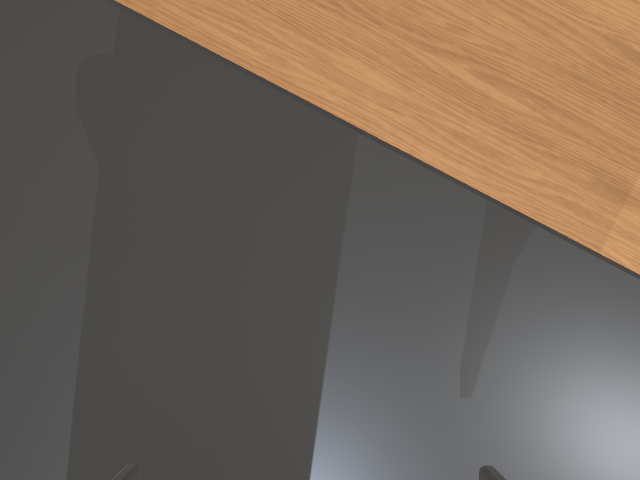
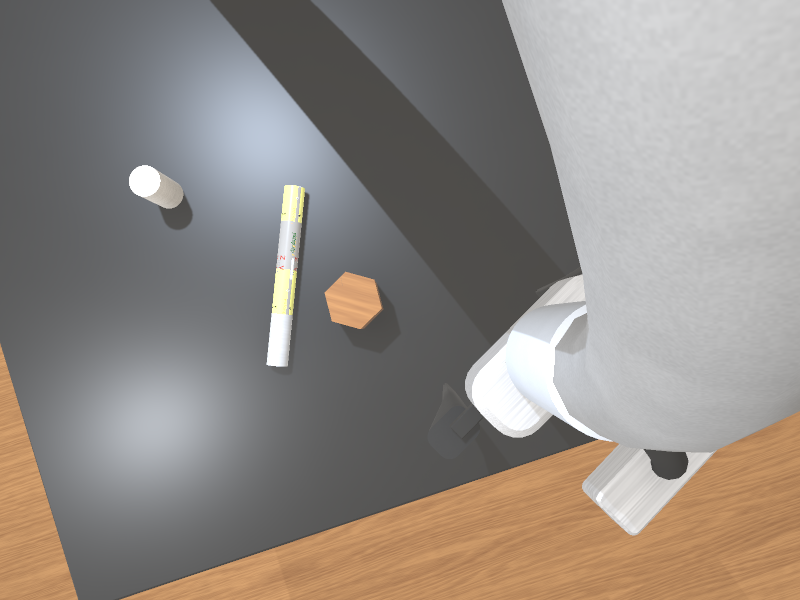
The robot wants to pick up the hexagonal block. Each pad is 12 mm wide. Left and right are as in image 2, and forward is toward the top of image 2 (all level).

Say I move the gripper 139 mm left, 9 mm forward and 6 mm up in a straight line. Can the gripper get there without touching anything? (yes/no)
no
